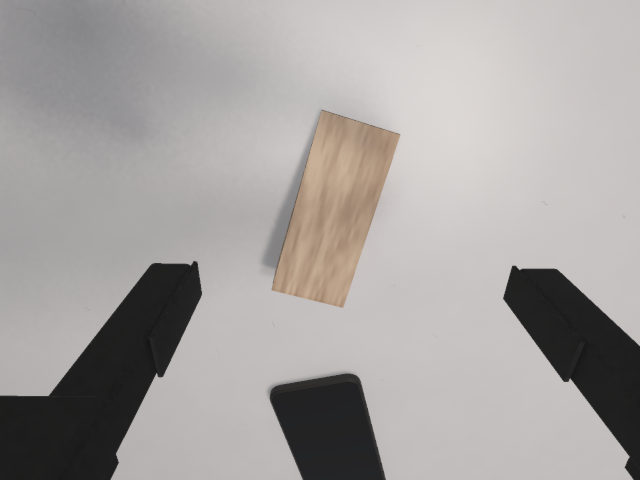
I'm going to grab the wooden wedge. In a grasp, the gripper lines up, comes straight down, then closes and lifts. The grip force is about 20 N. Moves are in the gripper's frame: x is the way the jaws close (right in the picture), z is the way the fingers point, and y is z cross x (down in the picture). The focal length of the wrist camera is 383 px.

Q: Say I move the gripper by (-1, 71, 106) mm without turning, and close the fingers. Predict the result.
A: It slips out as the fingers close.

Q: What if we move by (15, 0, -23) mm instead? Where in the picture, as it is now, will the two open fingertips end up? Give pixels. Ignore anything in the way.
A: (230, 321) and (593, 326)

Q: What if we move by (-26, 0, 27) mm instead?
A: (154, 240) and (413, 243)

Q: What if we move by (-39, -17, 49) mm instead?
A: (135, 181) and (376, 185)

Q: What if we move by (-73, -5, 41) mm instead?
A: (53, 213) and (296, 217)

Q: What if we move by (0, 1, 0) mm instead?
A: (200, 281) and (505, 285)

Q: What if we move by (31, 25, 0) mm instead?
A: (293, 338) and (574, 341)

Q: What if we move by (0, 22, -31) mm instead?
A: (178, 401) and (536, 405)

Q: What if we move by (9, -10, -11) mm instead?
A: (216, 269) and (560, 274)
